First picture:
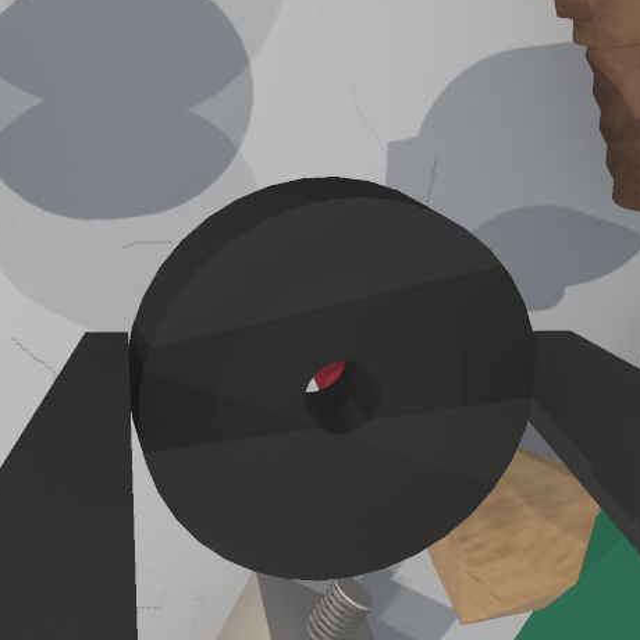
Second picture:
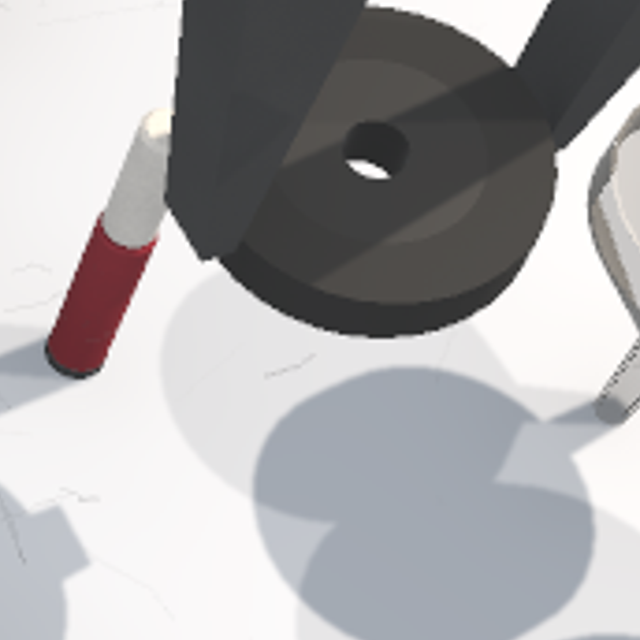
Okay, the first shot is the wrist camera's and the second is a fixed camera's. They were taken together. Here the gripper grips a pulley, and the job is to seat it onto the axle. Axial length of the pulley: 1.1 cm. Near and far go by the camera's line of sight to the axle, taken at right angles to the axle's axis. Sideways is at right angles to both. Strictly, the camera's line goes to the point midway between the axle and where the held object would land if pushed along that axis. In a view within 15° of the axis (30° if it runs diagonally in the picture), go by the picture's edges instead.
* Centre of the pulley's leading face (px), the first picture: (311, 358)
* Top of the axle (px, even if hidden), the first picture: (398, 480)
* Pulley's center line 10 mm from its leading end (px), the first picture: (338, 392)
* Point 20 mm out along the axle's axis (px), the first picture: (444, 568)
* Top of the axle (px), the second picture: (170, 128)
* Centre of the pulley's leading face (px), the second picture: (360, 189)
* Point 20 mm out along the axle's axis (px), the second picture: (203, 50)
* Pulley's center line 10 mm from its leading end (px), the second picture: (374, 154)
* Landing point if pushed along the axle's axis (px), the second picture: (340, 226)
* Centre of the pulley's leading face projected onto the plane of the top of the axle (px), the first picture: (297, 328)
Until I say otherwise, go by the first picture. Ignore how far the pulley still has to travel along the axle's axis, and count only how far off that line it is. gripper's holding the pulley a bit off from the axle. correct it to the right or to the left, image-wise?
to the right
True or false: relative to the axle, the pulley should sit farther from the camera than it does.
True
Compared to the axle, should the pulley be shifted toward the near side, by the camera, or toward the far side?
Toward the far side, 30.3 mm.
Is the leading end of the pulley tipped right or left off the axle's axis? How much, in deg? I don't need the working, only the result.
Left, 7°
